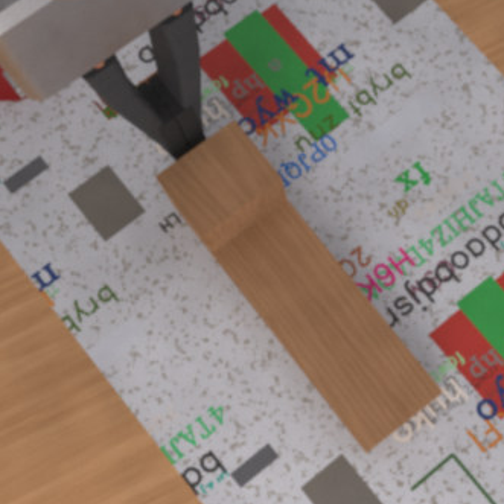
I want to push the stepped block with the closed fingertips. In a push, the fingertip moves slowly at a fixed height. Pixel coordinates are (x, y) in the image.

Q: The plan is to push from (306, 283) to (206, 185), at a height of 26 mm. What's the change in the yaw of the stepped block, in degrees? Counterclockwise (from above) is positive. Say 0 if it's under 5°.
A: 0
